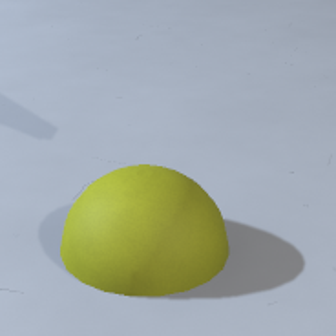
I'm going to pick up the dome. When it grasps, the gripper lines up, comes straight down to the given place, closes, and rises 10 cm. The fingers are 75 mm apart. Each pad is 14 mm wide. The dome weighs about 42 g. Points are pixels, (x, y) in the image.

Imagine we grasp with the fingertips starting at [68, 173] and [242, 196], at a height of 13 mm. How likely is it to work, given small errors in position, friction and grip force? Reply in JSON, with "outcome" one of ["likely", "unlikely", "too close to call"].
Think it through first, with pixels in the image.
Way in: clear.
The fingers overlap it by 10 mm from their tips.
They meet a corner or a slope.
That's too steep for friction to hold.
Answer: {"outcome": "unlikely"}
